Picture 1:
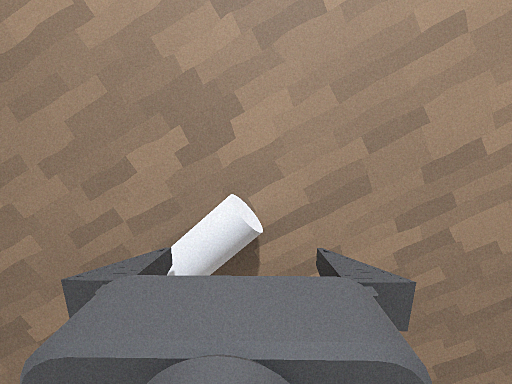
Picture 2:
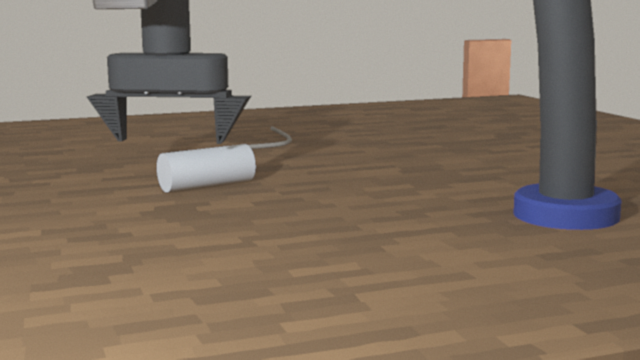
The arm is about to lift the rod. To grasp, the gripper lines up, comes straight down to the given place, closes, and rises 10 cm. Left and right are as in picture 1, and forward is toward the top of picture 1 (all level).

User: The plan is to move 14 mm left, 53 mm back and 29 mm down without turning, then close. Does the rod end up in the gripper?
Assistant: No
